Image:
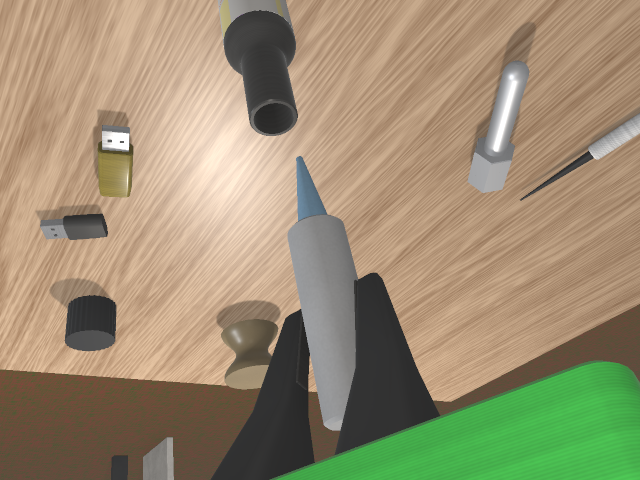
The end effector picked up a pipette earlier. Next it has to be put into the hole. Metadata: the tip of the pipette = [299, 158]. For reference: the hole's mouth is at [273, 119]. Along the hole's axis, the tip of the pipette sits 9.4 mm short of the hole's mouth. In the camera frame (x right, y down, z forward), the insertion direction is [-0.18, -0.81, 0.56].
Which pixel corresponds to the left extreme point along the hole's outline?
[253, 122]
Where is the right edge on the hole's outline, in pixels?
[293, 115]
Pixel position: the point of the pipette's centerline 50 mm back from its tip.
[330, 297]
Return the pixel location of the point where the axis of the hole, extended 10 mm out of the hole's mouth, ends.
[278, 141]
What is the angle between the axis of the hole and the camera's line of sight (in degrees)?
43 degrees
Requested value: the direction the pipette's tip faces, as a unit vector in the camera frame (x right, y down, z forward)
[-0.19, -0.84, 0.50]
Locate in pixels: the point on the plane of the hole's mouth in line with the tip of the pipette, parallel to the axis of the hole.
[294, 137]
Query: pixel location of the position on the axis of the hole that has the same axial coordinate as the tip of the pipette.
[277, 140]
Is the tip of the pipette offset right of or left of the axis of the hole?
right
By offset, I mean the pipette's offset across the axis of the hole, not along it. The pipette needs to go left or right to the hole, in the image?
Left
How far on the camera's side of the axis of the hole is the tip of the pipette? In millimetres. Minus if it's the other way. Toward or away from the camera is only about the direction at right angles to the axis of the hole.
-9.7
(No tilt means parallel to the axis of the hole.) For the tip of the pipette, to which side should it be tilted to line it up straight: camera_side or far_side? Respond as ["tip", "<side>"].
["tip", "far_side"]
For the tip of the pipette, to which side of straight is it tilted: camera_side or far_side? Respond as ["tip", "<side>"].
["tip", "camera_side"]
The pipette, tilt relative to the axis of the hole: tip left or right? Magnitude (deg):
left, 1 degree
